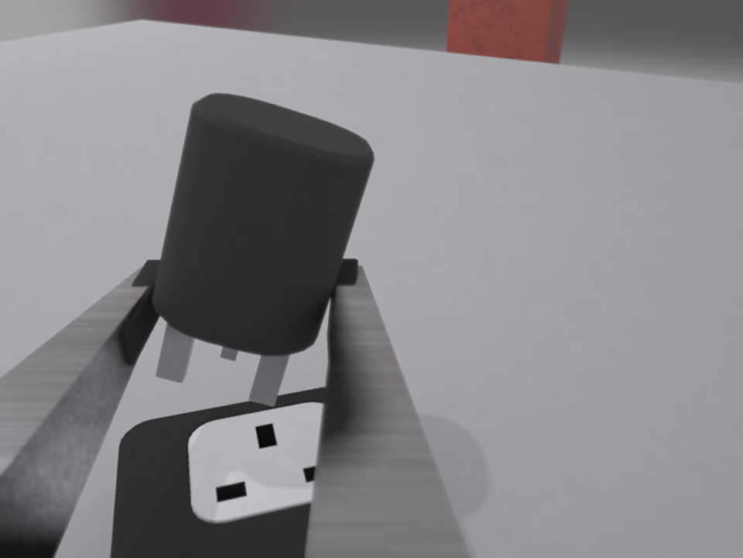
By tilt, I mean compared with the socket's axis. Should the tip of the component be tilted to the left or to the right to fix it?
The tip should be tilted to the right.
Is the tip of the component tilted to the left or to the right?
The tip is tilted to the left.
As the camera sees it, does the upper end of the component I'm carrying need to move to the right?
No
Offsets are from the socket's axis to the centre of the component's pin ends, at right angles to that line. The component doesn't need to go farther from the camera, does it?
No, it doesn't.
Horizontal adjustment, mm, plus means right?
8.4 mm
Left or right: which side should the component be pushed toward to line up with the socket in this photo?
right
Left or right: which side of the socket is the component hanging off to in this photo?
left
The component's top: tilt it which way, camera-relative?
Toward the camera.
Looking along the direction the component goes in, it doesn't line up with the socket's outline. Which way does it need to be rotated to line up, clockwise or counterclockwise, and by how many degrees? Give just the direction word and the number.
counterclockwise 16
